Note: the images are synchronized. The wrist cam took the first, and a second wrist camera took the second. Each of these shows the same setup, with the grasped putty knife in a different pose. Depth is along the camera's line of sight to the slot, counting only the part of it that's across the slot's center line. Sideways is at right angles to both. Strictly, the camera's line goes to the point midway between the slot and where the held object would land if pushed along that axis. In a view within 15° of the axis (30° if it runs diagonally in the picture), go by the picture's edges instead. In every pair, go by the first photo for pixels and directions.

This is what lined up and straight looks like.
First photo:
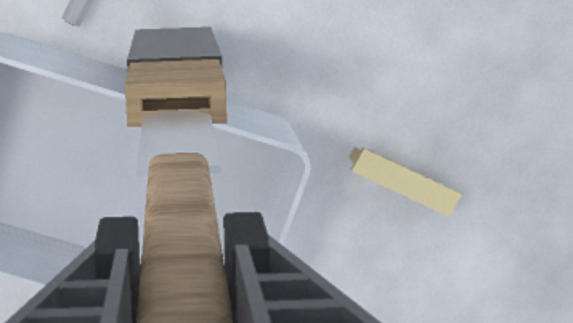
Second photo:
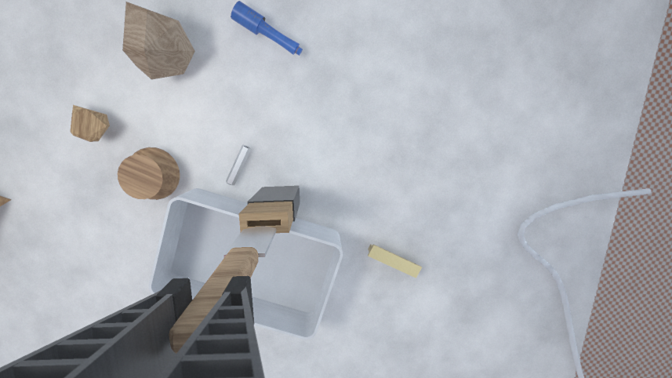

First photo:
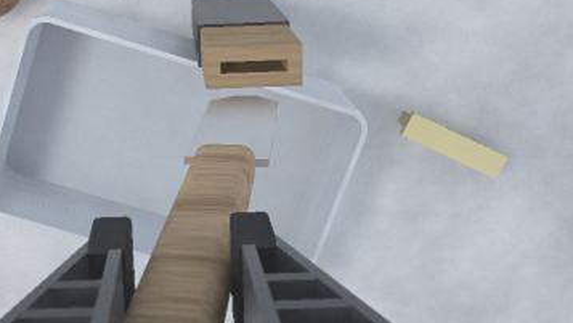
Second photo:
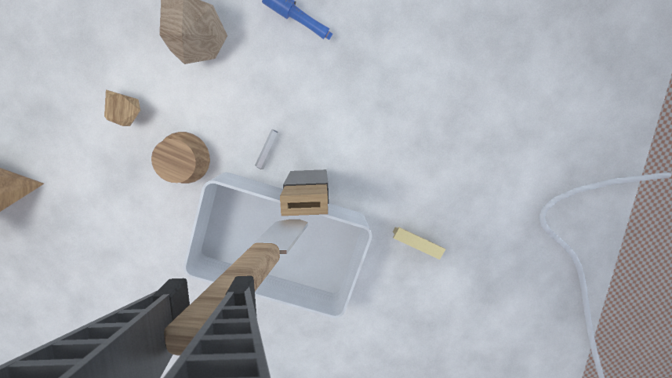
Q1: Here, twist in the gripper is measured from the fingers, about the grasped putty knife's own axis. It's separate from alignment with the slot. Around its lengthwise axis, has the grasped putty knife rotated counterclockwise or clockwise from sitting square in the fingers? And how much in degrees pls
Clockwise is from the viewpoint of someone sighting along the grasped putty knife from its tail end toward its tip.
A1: 0°
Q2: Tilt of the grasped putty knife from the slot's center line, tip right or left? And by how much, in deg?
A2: 11° right

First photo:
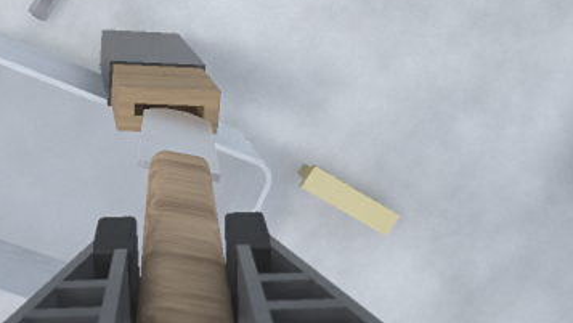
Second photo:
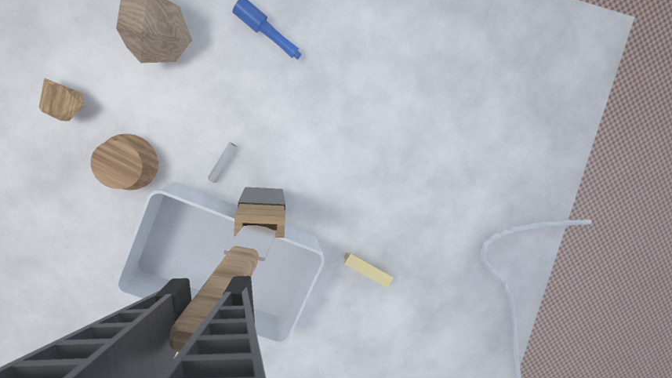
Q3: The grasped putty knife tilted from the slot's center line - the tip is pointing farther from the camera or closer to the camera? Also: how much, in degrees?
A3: 4° farther
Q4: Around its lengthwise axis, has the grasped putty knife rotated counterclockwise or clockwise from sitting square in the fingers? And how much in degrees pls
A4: 13° clockwise
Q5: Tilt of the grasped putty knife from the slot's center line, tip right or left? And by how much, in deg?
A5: 7° right

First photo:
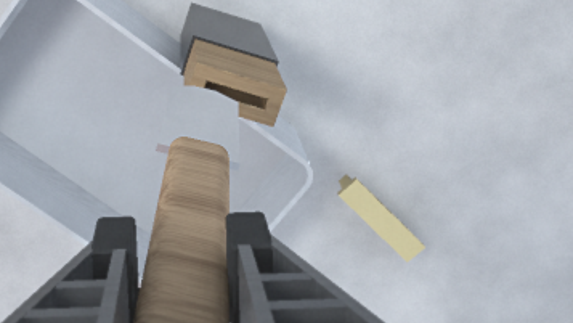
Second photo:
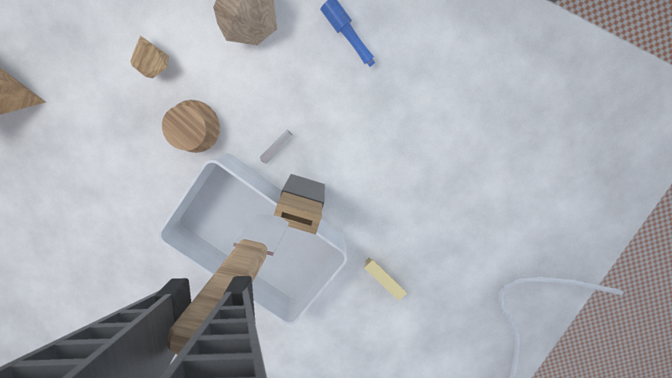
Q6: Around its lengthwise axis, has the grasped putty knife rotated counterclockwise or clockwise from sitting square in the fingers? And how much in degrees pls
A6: 15° clockwise
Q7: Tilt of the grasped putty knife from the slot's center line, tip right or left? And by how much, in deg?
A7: 3° right

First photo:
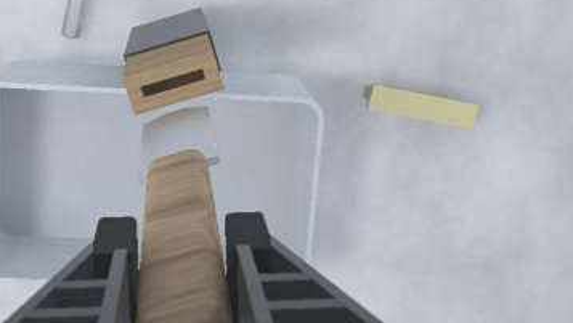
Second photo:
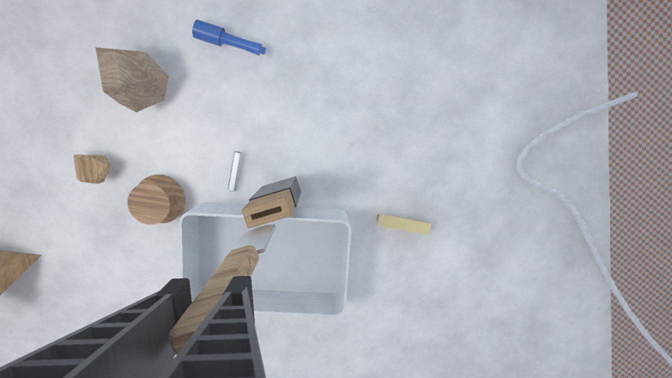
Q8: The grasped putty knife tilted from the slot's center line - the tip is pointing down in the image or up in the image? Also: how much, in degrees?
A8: 0°
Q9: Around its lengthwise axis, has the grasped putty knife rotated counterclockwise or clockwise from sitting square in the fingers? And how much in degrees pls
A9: 14° counterclockwise
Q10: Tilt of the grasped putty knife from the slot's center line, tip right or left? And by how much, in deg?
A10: 0°

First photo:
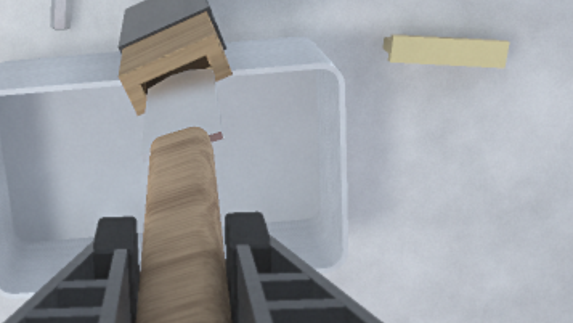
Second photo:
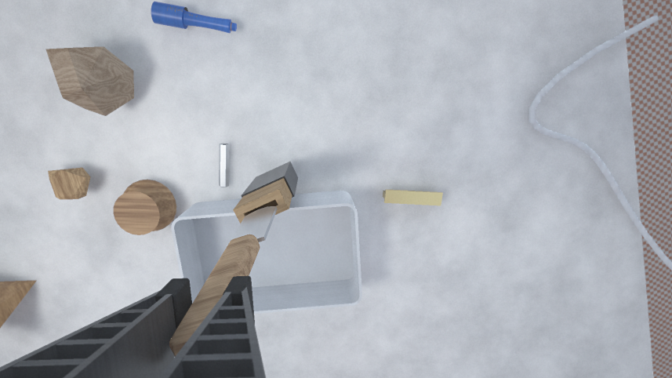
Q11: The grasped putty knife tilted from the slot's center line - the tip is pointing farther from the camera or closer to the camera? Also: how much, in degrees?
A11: 3° closer
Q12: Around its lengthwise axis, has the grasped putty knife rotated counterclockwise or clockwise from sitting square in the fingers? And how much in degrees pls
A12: 16° counterclockwise
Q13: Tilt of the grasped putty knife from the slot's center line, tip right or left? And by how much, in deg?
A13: 2° right
